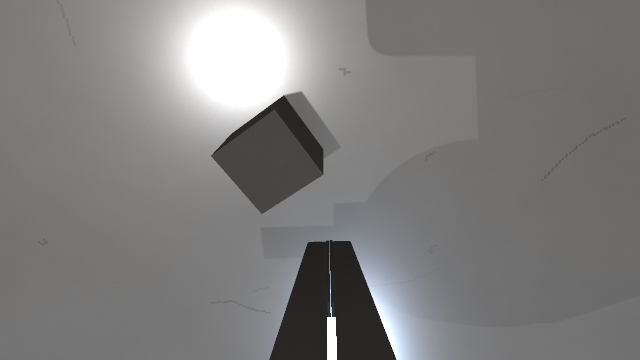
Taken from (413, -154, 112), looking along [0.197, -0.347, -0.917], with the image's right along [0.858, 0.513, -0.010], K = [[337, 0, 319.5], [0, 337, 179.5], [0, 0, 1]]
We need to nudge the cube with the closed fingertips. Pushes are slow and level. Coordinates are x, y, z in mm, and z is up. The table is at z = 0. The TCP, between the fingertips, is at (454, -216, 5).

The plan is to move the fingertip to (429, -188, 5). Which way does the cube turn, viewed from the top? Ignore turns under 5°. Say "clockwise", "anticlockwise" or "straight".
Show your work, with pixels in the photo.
The push goes from (329, 247) to (309, 154).
In the photo, it goes mostly up.
The center of mass is at (273, 152). Projected to the push's height, it's at (275, 146).
The push's line passes right of the center of mass.
Pushing up, right of the center of mass, turns it counterclockwise.
Answer: anticlockwise
